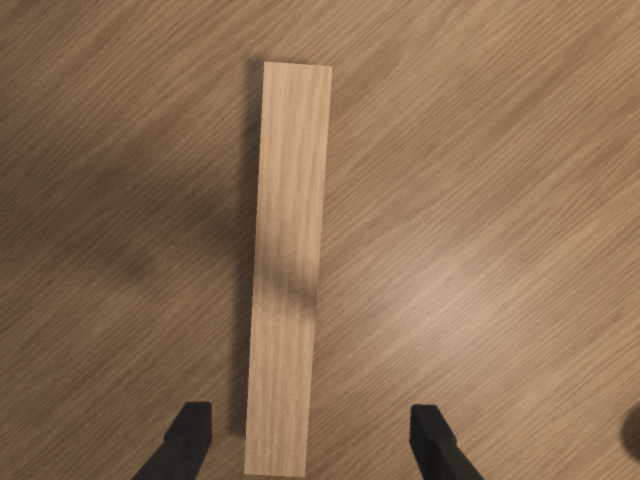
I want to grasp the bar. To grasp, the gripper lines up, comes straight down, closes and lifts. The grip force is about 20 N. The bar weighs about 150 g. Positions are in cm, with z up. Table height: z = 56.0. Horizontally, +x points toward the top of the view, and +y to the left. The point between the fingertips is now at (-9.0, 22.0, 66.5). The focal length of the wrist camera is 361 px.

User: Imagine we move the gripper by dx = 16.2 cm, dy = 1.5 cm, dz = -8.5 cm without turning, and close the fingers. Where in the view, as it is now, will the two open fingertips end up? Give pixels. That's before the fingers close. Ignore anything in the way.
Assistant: (219, 45) and (348, 48)

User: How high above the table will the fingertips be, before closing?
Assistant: 2.0 cm

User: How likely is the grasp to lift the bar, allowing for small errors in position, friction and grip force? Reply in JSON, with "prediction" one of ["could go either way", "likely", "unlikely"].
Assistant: {"prediction": "unlikely"}
